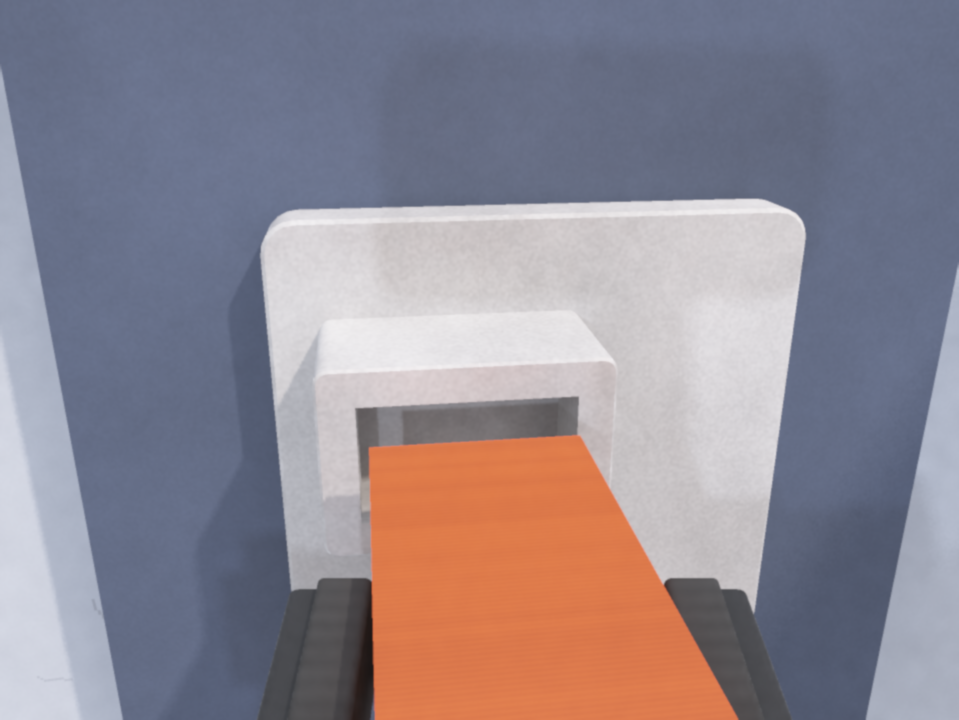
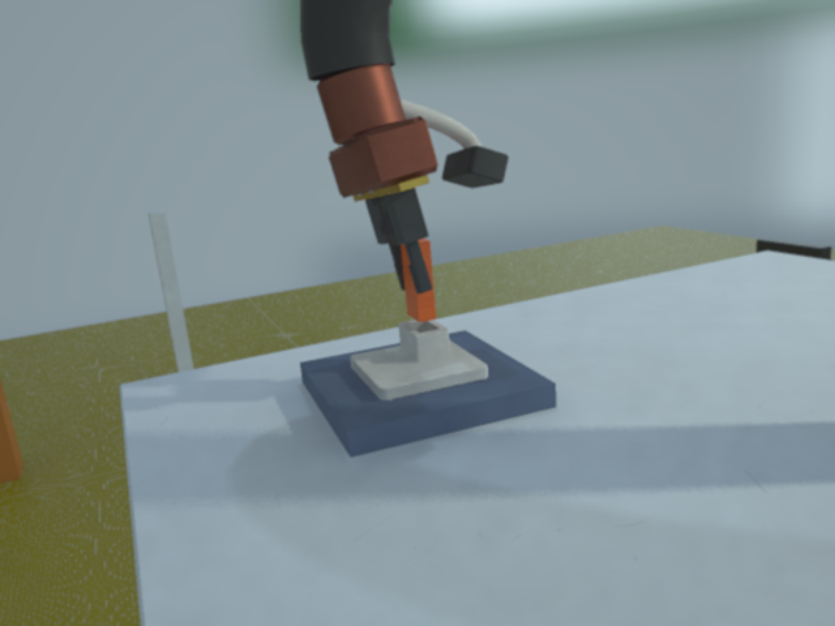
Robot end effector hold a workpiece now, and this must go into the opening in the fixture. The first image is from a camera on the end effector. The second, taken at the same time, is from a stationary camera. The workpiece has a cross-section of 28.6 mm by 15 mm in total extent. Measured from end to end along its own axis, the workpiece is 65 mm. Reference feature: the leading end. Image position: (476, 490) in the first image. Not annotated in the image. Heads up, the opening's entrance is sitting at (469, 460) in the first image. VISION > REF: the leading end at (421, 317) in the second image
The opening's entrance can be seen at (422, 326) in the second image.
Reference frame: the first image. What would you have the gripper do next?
It's lined up and straight, so guide it straight in.
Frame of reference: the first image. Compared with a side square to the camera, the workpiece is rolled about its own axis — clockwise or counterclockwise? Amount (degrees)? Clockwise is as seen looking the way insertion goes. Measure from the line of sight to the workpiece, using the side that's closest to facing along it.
Clockwise, 13 degrees
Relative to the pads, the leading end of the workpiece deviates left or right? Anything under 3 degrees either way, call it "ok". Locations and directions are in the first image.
Left
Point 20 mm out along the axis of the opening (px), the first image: (488, 534)
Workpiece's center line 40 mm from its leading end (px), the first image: (530, 700)
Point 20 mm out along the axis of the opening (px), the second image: (420, 303)
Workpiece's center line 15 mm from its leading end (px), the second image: (420, 299)
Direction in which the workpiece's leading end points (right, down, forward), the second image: [0.08, 0.96, 0.27]
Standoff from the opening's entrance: 8.0 mm
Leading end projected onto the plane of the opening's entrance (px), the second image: (422, 326)
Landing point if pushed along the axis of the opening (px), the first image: (469, 463)
